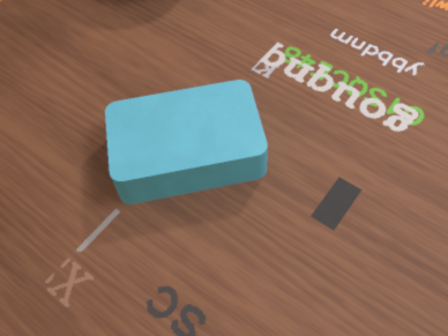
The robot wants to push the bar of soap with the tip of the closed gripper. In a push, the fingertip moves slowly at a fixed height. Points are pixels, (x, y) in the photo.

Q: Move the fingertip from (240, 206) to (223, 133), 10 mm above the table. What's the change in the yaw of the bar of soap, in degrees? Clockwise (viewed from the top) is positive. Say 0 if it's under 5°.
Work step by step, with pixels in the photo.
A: In the photo, it goes mostly up.
The center of mass is at (186, 140).
The push's line passes right of the center of mass.
Pushing up, right of the center of mass, turns it counterclockwise.
Answer: -37
